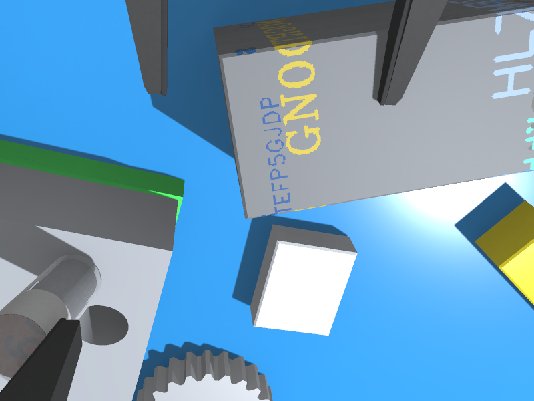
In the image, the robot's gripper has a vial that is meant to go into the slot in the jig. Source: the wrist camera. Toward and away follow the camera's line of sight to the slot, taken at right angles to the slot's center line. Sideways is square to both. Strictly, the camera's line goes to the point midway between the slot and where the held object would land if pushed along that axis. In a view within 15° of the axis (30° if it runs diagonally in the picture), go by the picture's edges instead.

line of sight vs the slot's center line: 47°
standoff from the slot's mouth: 2 mm

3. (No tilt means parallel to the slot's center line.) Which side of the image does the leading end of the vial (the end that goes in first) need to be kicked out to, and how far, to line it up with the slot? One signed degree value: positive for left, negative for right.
11°

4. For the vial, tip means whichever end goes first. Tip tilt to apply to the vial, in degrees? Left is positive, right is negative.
+11°
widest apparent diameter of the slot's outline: 57 px
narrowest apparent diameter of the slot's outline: 39 px

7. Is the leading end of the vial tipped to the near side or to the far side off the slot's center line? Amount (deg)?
17° to the far side
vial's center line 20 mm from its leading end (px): x=42, y=315
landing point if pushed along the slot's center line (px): x=78, y=272

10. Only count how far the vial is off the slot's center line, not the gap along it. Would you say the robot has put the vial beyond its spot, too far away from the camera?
No

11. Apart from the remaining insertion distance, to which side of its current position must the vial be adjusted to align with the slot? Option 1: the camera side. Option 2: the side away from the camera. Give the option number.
2
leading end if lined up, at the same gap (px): x=98, y=331
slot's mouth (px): x=100, y=325
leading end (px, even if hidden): x=76, y=277
